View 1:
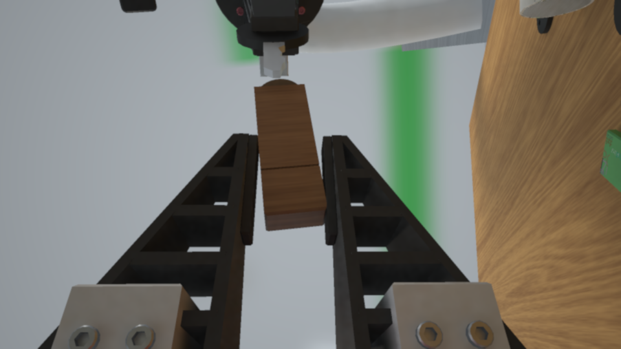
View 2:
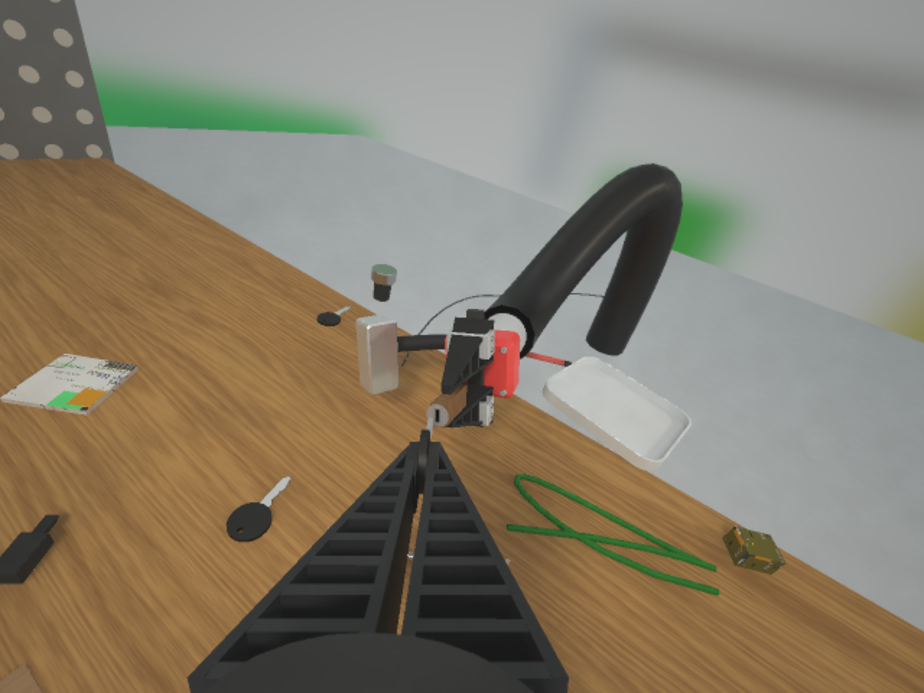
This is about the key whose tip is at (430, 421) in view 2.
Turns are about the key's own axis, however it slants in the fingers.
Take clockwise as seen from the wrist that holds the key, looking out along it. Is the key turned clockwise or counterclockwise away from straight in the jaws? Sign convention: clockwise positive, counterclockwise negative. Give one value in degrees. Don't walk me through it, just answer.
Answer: 0

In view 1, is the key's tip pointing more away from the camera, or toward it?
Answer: toward

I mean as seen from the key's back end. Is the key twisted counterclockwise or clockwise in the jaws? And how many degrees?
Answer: 0 deg
